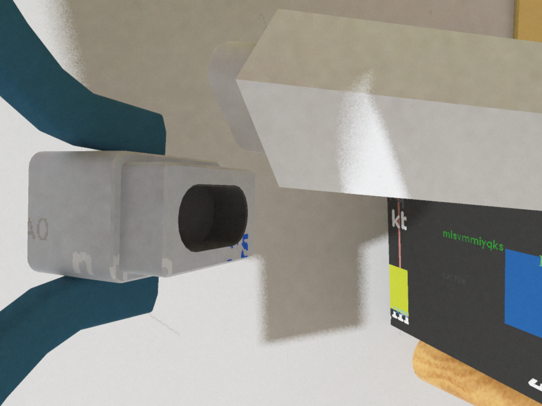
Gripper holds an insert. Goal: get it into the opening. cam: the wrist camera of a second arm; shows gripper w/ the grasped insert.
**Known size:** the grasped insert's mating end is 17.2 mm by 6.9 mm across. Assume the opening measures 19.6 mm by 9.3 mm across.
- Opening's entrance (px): (217, 216)
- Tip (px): (234, 99)
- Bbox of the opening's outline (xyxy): [179, 185, 246, 250]
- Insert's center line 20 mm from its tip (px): (381, 115)
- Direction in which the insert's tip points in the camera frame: [-0.89, -0.18, 0.42]
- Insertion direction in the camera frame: [-0.90, -0.04, 0.43]
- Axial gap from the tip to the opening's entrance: 6.7 mm
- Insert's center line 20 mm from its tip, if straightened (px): (384, 91)
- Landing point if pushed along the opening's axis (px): (192, 101)
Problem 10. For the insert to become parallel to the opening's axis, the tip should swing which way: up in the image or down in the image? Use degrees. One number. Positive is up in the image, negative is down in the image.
-8
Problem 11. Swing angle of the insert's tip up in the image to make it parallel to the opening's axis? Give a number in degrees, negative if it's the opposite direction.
-8
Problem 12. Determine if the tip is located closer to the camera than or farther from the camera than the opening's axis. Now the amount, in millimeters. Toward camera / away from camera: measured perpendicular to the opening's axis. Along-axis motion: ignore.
6.3 mm closer
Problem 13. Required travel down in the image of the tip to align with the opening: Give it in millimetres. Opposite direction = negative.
16.7
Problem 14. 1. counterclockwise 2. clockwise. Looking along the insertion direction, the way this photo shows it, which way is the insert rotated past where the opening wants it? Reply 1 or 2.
2
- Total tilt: 8 deg
